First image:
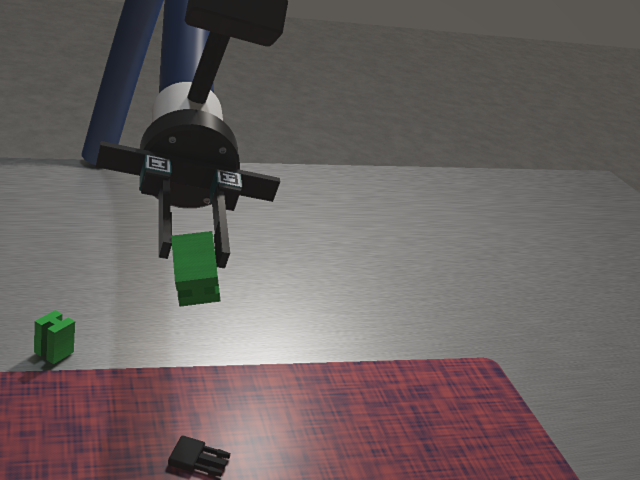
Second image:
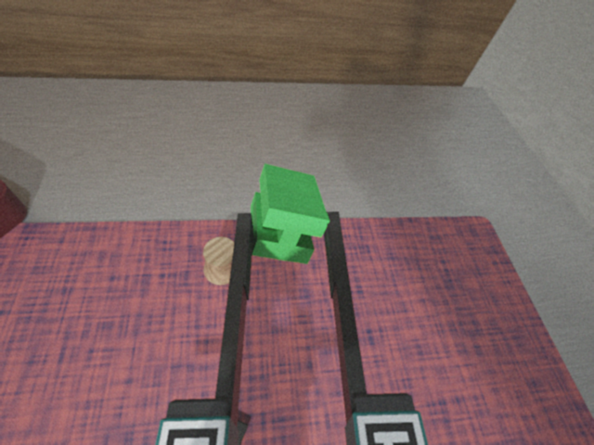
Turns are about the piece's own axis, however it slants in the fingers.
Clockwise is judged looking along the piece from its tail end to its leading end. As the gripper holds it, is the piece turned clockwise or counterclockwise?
Clockwise
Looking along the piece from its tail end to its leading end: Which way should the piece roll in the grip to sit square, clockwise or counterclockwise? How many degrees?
Counterclockwise, 19.4°
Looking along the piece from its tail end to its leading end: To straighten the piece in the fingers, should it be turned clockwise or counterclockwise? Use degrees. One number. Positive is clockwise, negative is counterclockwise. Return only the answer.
-19.4
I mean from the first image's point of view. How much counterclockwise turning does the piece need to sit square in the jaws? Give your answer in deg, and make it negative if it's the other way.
-19.4
